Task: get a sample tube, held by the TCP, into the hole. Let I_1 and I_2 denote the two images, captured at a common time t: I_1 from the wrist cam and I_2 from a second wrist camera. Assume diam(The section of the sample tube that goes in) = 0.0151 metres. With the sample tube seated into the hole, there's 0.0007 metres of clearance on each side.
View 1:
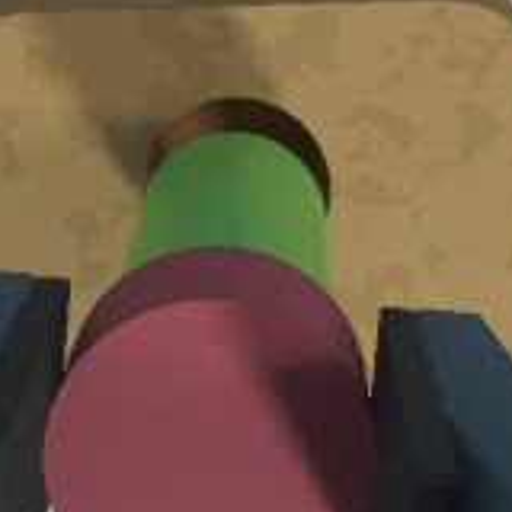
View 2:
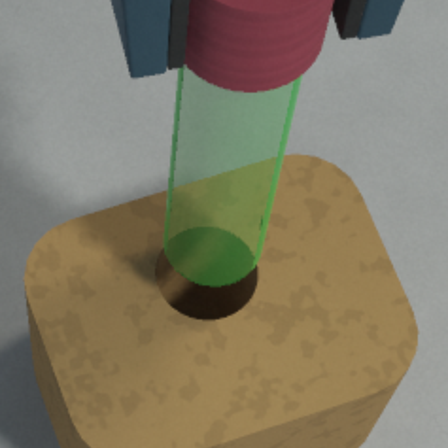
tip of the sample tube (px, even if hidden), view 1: (233, 220)
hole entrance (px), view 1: (235, 190)
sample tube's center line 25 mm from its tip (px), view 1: (225, 297)
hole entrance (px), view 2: (206, 272)
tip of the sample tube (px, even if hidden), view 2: (212, 245)
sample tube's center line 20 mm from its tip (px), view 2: (224, 166)
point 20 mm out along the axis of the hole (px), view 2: (219, 205)
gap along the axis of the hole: 9.2 mm
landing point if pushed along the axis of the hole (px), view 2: (207, 274)
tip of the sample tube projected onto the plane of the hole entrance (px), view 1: (235, 193)

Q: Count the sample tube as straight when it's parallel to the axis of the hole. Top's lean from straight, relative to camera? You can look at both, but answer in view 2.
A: 2.0° away from the camera.

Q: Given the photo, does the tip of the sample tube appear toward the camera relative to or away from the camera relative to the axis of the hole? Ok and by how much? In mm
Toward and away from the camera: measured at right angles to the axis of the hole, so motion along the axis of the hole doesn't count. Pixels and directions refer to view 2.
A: 0.2 mm toward
